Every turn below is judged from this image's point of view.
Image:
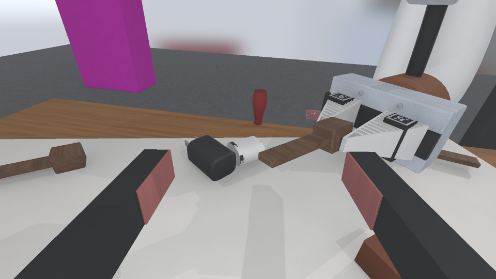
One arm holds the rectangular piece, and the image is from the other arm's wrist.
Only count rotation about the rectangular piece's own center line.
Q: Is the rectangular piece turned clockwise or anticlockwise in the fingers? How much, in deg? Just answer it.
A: 9° anticlockwise
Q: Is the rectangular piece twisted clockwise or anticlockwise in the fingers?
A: Anticlockwise
